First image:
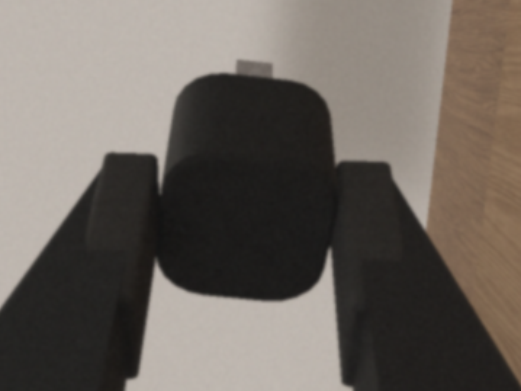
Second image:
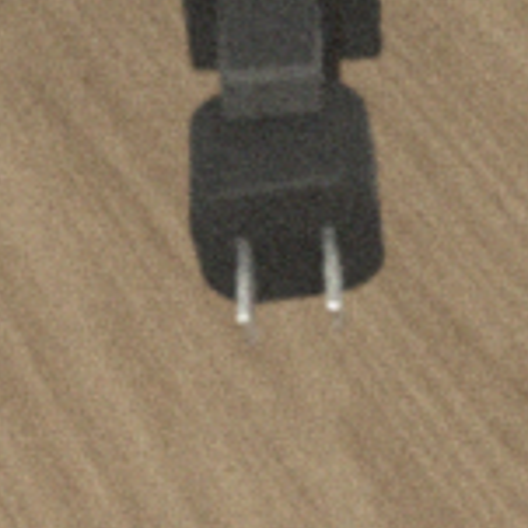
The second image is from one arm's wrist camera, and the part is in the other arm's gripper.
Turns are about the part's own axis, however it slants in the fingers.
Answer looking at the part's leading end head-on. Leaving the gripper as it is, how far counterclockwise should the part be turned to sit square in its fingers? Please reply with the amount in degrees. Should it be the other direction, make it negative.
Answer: -5

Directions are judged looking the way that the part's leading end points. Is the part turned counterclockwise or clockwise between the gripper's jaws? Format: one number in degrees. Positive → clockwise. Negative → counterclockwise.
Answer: 5

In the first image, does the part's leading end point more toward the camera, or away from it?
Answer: away

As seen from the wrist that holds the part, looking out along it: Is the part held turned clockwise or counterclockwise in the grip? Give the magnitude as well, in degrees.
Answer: clockwise, 5°
